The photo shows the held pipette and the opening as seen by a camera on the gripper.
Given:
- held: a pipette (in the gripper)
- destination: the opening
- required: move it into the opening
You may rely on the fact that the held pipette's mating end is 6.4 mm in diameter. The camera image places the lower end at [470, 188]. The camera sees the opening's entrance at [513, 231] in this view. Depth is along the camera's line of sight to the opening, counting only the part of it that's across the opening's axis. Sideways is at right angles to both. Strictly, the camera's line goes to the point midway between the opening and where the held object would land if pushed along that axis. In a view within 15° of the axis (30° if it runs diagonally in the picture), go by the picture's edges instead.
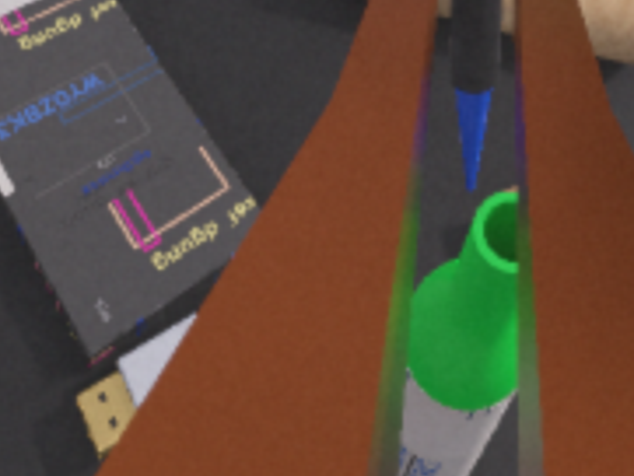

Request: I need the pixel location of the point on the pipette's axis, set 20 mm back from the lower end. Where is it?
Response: [473, 96]

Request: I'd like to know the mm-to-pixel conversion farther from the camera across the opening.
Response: 5.3

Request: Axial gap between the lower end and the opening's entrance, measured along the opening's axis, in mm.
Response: 8.9 mm

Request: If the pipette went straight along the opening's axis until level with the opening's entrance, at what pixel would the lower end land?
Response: [461, 212]

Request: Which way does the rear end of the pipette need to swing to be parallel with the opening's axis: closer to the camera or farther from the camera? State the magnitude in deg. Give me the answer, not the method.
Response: 15° closer

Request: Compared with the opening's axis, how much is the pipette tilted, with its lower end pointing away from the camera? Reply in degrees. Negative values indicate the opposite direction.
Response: -15

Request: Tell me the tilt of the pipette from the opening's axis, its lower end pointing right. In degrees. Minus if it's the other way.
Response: +15

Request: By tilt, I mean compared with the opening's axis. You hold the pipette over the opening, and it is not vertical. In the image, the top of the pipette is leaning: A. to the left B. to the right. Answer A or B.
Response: A

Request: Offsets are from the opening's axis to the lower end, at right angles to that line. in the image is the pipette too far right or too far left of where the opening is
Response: too far left

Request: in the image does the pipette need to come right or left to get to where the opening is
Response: right
